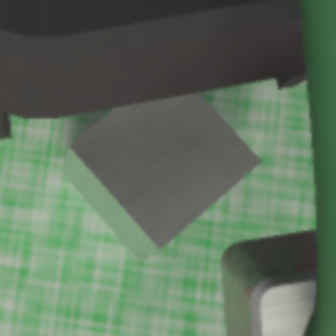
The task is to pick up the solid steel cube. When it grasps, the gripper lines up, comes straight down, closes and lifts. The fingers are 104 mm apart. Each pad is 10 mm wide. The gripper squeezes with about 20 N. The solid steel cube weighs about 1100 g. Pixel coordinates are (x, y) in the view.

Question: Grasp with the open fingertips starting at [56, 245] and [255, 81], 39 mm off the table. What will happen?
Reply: It's held firmly, and lifts cleanly.
